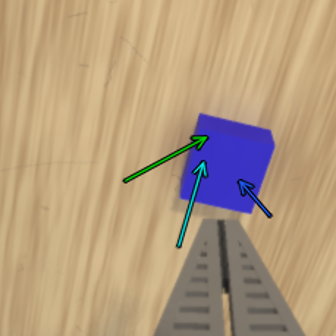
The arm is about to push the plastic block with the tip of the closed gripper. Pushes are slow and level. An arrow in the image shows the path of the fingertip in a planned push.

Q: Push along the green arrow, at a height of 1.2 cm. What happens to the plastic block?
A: It slides, and turns clockwise by about 25° (seen from above).
